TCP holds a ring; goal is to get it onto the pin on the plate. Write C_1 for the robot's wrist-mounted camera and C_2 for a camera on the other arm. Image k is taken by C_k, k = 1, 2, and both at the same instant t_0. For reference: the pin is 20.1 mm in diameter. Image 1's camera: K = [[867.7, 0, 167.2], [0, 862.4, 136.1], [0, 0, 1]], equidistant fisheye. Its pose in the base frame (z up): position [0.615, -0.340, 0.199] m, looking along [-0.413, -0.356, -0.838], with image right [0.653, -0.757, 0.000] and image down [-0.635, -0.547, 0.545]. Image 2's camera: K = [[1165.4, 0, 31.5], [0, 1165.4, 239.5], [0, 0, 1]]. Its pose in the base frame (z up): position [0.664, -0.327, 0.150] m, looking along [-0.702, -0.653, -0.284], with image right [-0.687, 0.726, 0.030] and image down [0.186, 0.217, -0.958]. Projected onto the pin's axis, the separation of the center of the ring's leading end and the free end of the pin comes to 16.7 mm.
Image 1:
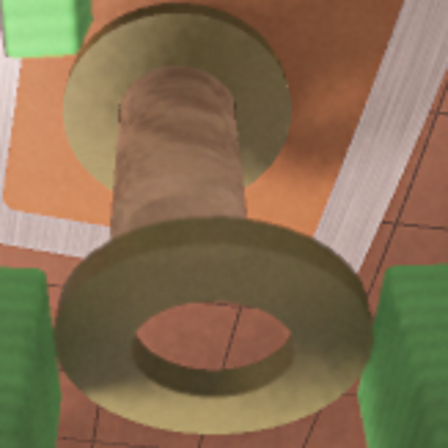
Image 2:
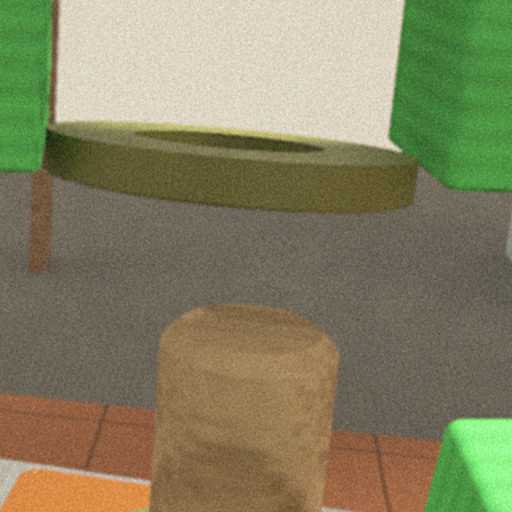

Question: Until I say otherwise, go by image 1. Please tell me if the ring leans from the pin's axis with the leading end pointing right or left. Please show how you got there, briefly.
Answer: Leading end at (213, 324)
10 mm back along its center line: (212, 388)
If it were straight, that would be at (216, 382)
The difference has a component of 3.8 px left
At about 8.33 px/mm, that's 3.8 / 8.33 = 0.5 mm
Its tail end leans asin(0.5 / 10) = 3° that way, so its leading end points right
Answer: right
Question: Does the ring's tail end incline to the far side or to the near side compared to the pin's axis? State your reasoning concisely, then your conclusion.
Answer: If it were straight, the ring would be seen about 46° from end-on
It's seen about 52° from end-on
Its tail end leans 52 - 46 = 6° to the far side, so its leading end points to the near side
Answer: far side
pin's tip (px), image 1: (179, 239)
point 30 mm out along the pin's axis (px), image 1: (181, 402)
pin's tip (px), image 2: (250, 327)
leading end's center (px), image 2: (223, 182)
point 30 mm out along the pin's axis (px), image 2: (273, 63)
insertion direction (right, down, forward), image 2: [-0.03, 0.96, 0.28]
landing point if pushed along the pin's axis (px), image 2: (212, 325)
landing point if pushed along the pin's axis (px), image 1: (208, 241)
